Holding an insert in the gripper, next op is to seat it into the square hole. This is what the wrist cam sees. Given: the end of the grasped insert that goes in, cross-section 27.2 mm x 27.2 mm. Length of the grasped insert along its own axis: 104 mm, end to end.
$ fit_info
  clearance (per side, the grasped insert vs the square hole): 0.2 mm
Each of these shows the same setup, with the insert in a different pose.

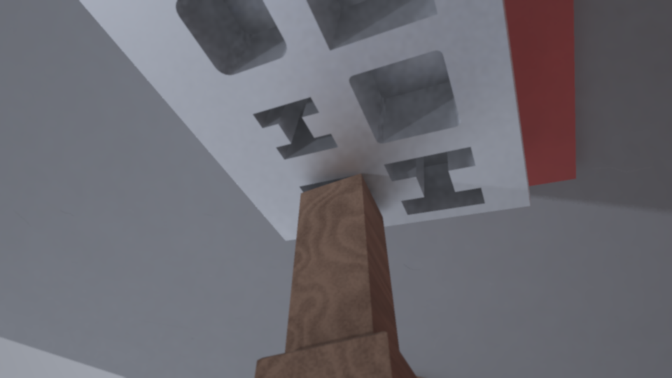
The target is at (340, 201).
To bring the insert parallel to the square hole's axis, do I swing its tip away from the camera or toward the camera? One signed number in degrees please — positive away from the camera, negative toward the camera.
-8.4

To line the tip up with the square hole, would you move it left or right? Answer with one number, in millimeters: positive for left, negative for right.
1.3
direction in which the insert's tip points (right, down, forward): [0.00, -0.66, 0.75]
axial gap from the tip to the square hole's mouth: 3.5 mm

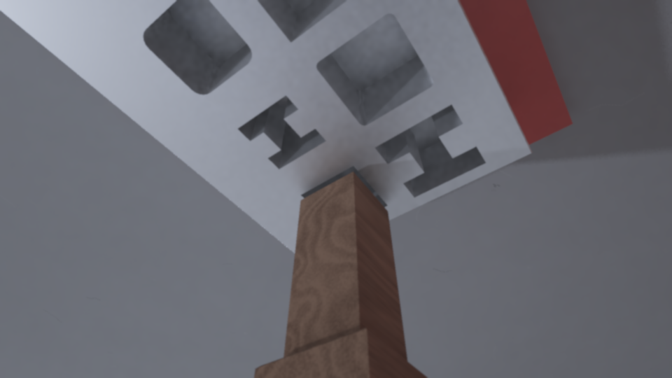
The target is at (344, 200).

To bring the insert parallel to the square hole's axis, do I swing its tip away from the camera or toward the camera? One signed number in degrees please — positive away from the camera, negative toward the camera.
-0.3

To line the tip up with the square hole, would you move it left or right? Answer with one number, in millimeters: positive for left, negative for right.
-0.1
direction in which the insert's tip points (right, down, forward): [0.01, -0.65, 0.76]
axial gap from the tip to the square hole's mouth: 3.4 mm

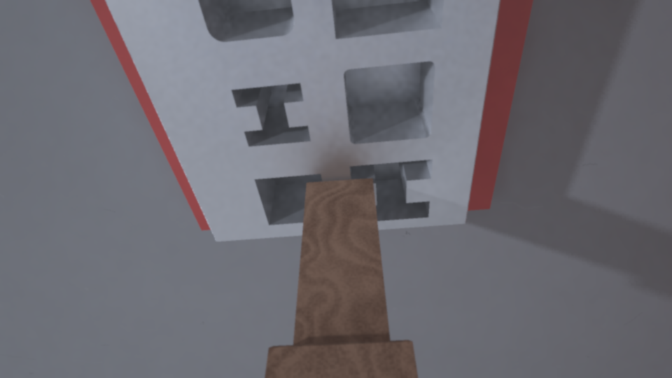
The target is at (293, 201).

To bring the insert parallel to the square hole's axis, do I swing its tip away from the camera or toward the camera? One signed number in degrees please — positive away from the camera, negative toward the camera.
0.0

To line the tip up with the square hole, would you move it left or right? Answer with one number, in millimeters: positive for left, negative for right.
21.0
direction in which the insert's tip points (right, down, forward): [0.00, -0.66, 0.75]
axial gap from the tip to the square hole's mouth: 0.6 mm

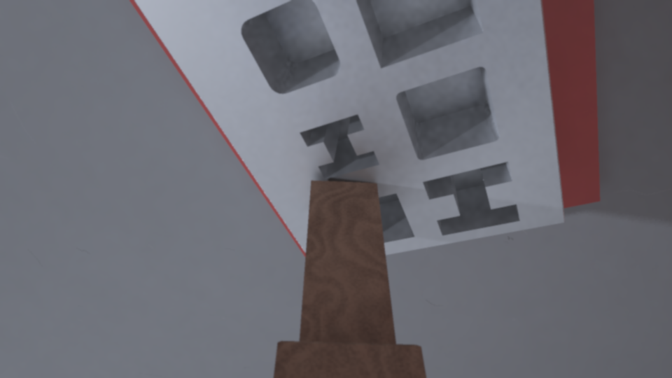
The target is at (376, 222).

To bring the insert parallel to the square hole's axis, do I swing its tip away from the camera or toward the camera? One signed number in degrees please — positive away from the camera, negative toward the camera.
0.4

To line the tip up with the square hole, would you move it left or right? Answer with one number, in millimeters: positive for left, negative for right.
-15.8
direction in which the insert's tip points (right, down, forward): [0.00, -0.66, 0.75]
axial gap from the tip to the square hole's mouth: 1.8 mm

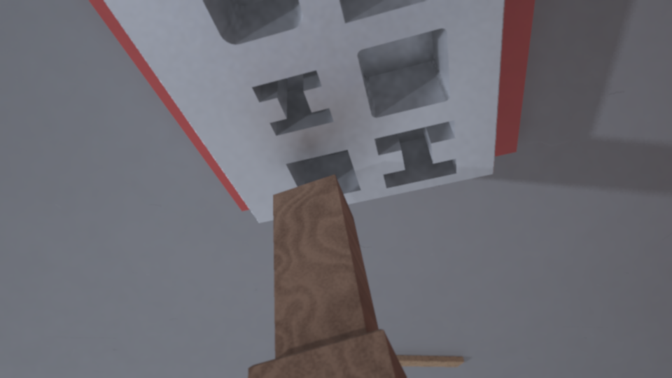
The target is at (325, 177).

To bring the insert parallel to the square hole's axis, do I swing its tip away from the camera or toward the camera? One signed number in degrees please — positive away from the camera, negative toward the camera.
-7.8

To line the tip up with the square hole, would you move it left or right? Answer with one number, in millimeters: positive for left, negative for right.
-5.1
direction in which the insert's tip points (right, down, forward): [-0.13, -0.65, 0.75]
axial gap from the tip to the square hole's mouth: 14.6 mm

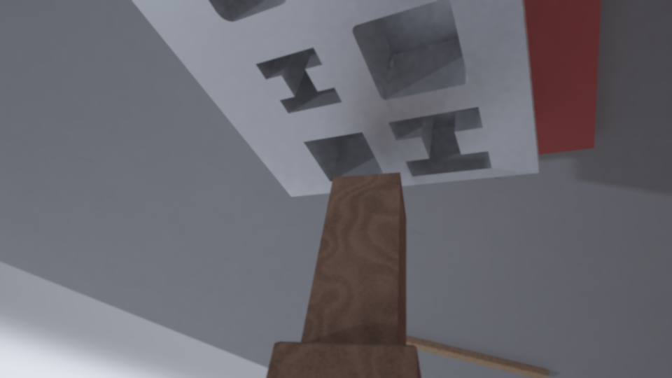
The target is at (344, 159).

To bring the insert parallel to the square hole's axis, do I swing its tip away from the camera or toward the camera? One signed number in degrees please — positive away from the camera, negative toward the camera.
-10.3

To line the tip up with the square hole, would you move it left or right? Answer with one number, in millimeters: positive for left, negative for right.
14.9
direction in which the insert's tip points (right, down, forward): [0.13, -0.69, 0.71]
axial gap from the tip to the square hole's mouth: 14.5 mm
